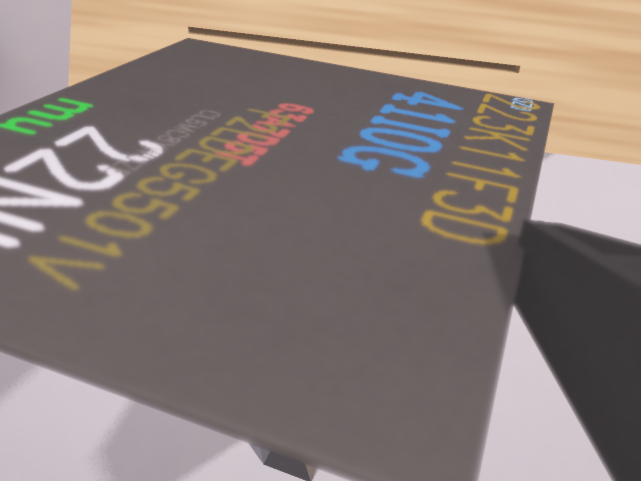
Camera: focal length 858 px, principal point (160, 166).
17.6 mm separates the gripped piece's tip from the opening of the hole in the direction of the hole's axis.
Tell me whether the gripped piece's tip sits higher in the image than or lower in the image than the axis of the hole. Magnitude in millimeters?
Higher, 0.5 mm
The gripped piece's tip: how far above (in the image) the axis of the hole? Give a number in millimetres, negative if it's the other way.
0.5
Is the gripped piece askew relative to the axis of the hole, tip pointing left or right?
Right
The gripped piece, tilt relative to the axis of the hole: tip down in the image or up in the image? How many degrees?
Down, 1°
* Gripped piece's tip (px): (355, 70)
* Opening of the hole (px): (348, 49)
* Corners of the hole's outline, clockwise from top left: (194, 27), (513, 64), (511, 72), (193, 34)
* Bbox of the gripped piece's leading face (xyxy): [196, 38, 543, 107]
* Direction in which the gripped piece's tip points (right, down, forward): [0.44, -0.30, 0.85]
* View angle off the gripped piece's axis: 18°
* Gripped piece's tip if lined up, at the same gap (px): (348, 73)
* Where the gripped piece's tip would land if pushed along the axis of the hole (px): (355, 46)
